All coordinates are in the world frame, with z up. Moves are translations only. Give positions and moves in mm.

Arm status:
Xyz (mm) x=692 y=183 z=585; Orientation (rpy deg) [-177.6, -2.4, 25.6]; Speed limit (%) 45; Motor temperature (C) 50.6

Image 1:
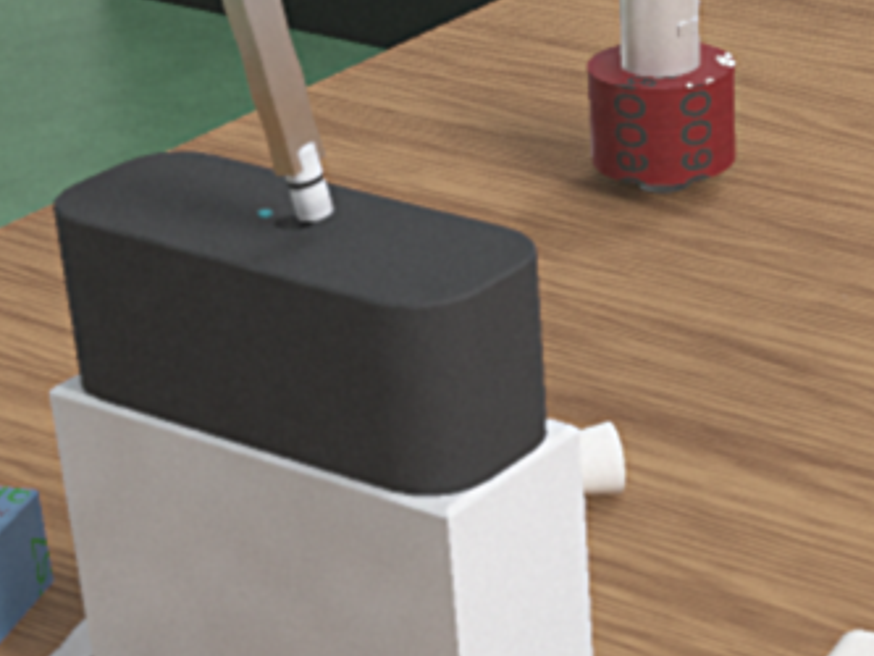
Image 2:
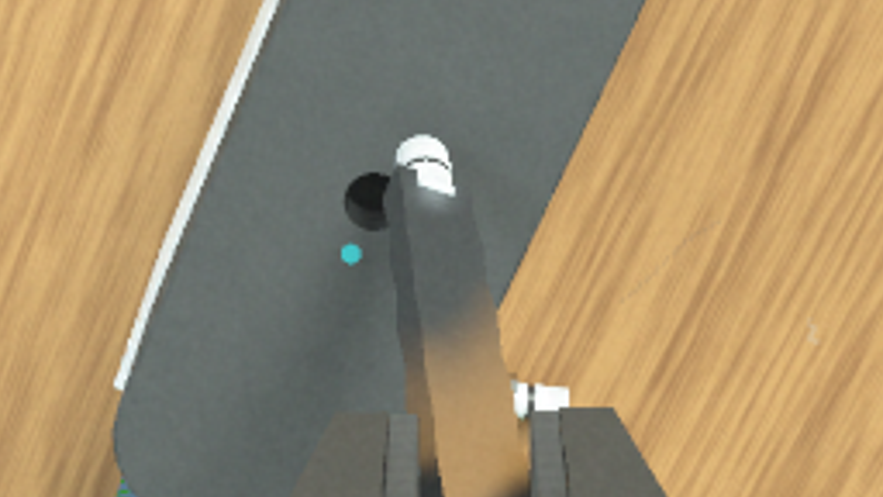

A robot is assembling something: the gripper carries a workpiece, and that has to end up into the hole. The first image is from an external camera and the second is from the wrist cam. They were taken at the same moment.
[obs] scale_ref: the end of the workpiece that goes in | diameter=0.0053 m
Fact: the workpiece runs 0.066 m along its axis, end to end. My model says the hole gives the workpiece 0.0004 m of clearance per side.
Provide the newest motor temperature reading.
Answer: 50.6 C

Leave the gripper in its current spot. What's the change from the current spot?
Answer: x=0 y=0 z=0

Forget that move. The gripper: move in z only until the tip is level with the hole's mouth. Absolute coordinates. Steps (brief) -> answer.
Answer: Now at x=692 y=183 z=585
Move by x=0 y=0 z=-4
x: 692 + 0 = 692
y: 183 + 0 = 183
z: 585 - 4 = 581
Answer: x=692 y=183 z=581
